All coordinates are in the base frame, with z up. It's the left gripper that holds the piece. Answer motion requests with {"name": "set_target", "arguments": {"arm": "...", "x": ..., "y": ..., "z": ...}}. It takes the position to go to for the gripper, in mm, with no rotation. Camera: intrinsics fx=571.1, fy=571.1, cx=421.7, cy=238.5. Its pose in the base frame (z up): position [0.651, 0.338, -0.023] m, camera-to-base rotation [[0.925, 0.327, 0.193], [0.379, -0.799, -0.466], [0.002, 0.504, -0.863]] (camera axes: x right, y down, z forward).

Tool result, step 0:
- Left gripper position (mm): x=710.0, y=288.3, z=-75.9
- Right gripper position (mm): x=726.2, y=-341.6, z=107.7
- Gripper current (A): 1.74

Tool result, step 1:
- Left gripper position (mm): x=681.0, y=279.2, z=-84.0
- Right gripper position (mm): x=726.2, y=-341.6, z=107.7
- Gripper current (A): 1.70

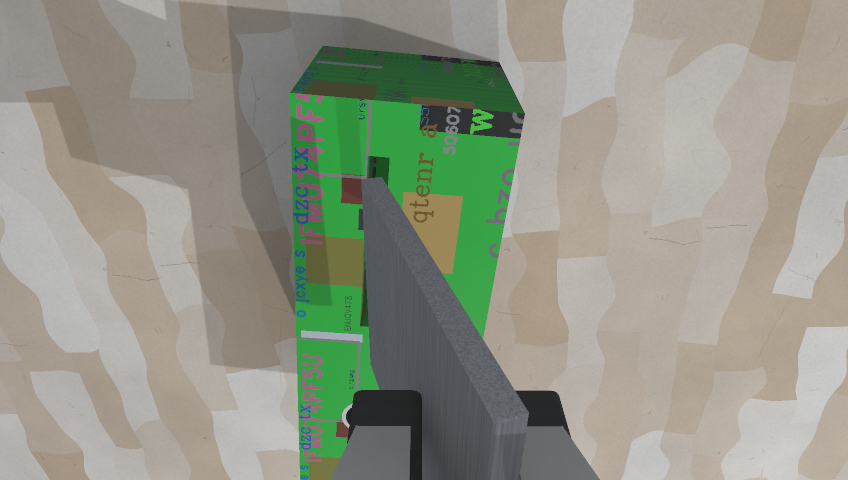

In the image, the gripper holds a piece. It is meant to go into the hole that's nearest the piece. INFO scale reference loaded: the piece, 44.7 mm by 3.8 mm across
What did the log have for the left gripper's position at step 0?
x=710.0, y=288.3, z=-75.9
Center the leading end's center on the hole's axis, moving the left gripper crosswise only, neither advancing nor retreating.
{"name": "set_target", "arguments": {"arm": "left", "x": 680.6, "y": 275.8, "z": -84.0}}
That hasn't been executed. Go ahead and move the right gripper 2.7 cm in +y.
{"name": "set_target", "arguments": {"arm": "right", "x": 726.2, "y": -314.6, "z": 107.7}}
